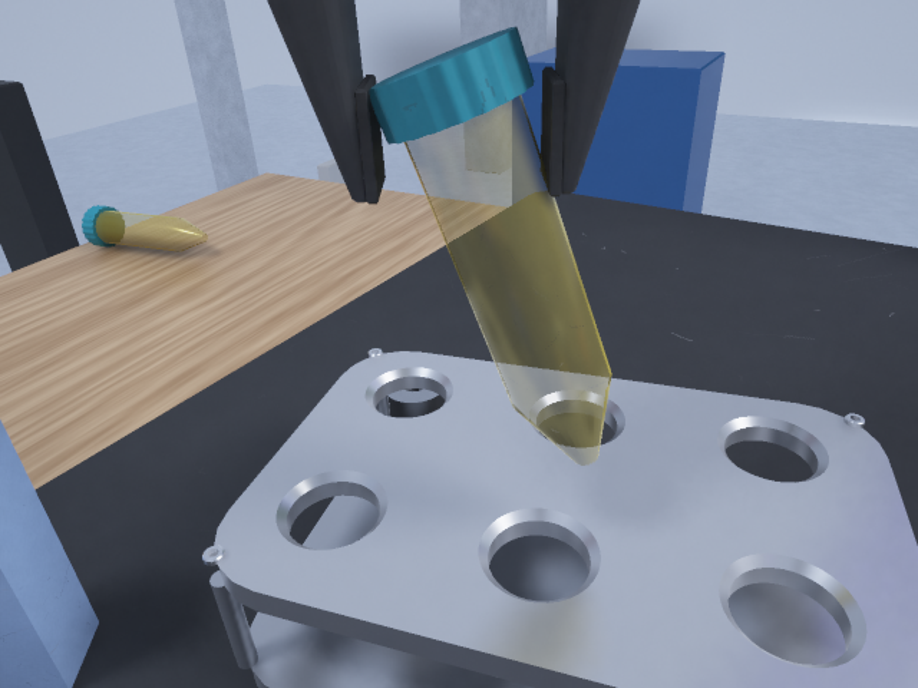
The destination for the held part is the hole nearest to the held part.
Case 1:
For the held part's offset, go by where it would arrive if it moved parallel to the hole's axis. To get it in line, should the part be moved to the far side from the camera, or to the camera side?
To the camera side, 8 mm.

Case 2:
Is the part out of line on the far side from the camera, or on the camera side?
On the far side from the camera, 8 mm.
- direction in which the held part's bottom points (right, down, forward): [0.36, 0.83, 0.42]
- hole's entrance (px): (539, 551)

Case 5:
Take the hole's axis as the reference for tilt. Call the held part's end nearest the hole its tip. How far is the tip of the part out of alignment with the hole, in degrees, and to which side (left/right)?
19 degrees, right

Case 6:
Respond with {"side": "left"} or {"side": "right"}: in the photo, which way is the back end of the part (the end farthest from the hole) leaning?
{"side": "left"}
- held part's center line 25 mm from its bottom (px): (550, 358)
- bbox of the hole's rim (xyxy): [488, 514, 591, 594]
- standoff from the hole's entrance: 20 mm
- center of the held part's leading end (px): (586, 457)
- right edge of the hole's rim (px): (591, 557)
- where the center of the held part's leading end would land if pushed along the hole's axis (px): (581, 527)
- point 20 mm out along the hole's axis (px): (541, 482)

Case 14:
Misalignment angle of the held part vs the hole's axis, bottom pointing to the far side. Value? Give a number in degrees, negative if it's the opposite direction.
-1

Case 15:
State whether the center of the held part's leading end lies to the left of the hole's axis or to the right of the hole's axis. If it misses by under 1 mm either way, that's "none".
right
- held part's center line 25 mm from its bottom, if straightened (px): (593, 355)
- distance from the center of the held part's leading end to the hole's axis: 12 mm
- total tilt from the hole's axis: 19°
